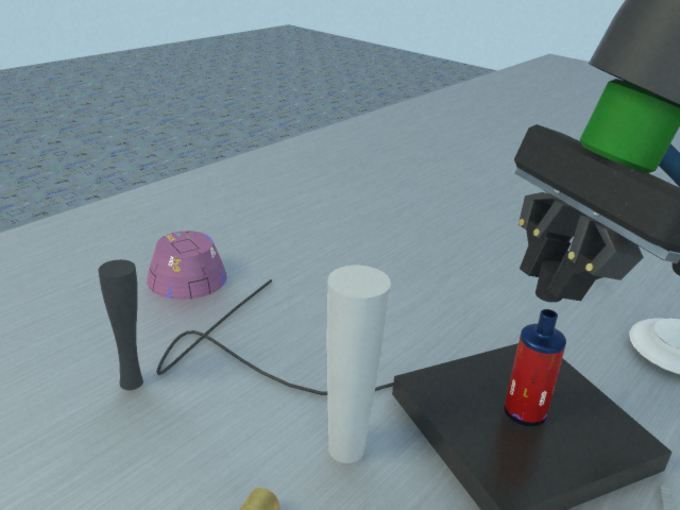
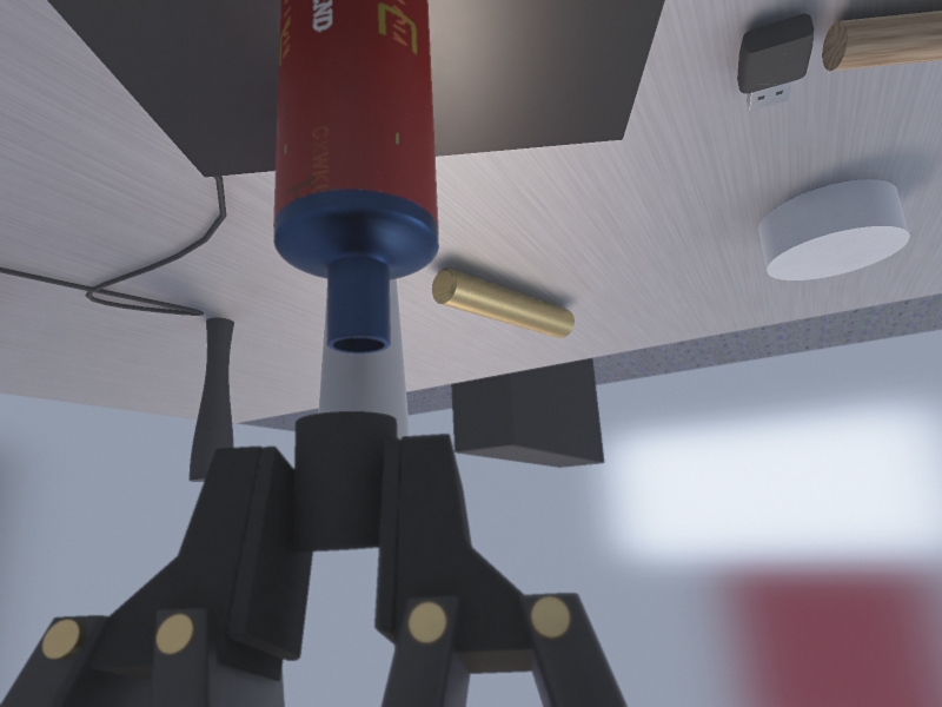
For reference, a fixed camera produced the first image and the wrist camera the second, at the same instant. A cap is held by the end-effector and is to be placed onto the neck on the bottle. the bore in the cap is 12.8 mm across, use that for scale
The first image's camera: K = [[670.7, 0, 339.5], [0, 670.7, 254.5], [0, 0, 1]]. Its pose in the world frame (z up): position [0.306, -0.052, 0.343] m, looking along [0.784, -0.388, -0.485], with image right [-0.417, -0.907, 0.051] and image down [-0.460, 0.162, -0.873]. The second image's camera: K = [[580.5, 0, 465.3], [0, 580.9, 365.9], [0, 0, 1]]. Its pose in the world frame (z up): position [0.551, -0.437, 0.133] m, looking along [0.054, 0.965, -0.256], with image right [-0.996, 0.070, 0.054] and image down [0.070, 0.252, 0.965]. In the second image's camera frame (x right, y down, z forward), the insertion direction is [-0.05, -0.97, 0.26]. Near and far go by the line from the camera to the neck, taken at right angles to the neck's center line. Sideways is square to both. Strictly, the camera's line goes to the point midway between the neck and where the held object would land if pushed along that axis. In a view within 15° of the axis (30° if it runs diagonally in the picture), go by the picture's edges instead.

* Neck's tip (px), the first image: x=549, y=313
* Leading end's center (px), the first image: x=548, y=295
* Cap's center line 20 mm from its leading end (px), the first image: x=555, y=268
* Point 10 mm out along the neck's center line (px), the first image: x=552, y=300
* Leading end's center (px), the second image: x=347, y=420
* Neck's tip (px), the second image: x=359, y=345
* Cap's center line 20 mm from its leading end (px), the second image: x=347, y=540
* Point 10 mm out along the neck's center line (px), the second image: x=359, y=401
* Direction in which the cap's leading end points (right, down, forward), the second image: [-0.05, -0.97, 0.26]
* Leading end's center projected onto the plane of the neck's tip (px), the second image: x=346, y=349
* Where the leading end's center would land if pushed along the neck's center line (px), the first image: x=544, y=311

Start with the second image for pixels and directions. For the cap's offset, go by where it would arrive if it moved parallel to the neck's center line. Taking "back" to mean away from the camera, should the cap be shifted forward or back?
forward

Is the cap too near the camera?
No

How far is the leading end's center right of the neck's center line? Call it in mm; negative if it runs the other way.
-2.1

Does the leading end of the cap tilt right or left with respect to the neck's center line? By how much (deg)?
0°

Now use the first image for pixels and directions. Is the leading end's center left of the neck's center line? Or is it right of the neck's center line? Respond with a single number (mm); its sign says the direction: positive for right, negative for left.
-3.0

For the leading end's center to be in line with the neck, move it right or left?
Right

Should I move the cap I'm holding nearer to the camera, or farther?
I should move it nearer.
